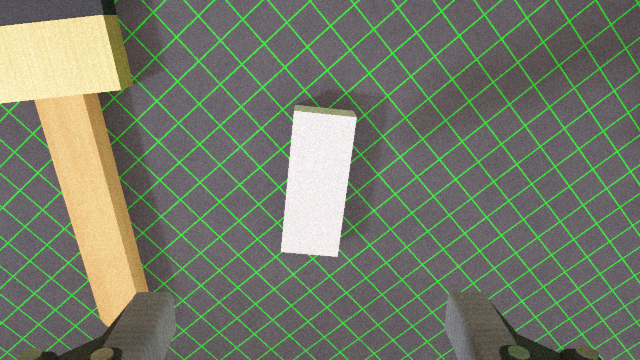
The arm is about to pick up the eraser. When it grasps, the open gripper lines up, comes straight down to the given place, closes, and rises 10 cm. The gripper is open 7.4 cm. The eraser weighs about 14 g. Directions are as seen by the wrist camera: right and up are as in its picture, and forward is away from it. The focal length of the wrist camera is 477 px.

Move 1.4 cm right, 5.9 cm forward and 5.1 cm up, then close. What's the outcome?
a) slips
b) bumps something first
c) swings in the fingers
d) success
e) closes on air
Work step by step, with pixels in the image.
Open fingertips: (256, 140) and (441, 141)
Their height above the table: 0.6 cm
Way in: clear.
The fingers overlap it by 0.7 cm from their tips.
Width at the pads: 2.6 cm
Once gripped, the pads press on it about 10° from head-on.
Weight: about 14 g
Center of mass: (316, 182), 1.7 cm horizontally from the middle of where it's gripped
The pads can hold that.
Answer: d
